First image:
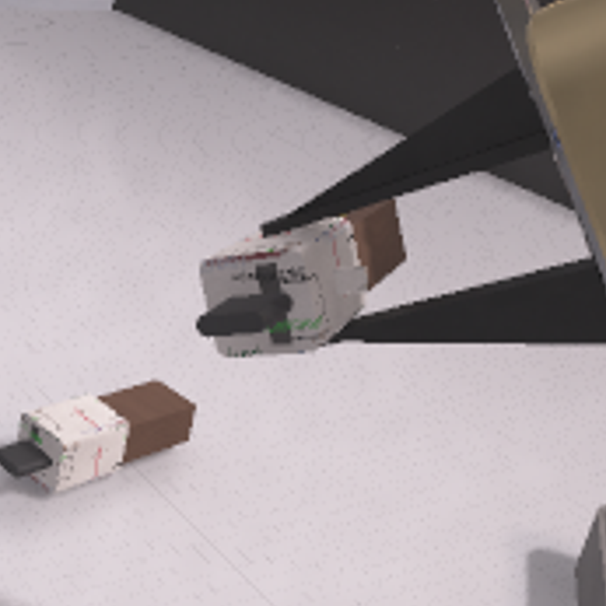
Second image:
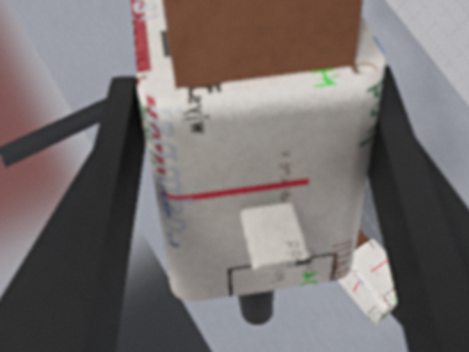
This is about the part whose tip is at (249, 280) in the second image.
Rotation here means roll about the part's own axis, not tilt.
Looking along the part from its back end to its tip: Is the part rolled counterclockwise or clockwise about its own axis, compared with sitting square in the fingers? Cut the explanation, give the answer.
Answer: Counterclockwise
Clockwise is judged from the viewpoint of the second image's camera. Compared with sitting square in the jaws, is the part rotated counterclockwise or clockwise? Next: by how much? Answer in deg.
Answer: Counterclockwise, 9°
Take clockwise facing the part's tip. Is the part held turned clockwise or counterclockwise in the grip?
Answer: Clockwise
